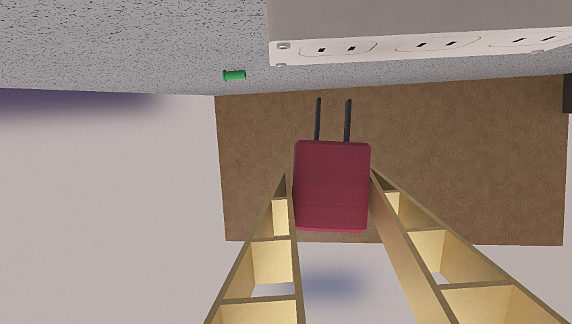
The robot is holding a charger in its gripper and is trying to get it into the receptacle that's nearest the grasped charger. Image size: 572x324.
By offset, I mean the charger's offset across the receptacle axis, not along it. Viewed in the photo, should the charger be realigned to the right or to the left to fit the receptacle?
Right
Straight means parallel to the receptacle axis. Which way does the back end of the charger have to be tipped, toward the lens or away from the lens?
Away from the lens
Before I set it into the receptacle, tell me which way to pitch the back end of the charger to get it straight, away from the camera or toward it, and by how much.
Away from the camera by 3°
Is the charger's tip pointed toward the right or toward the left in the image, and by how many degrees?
Toward the right, 6°
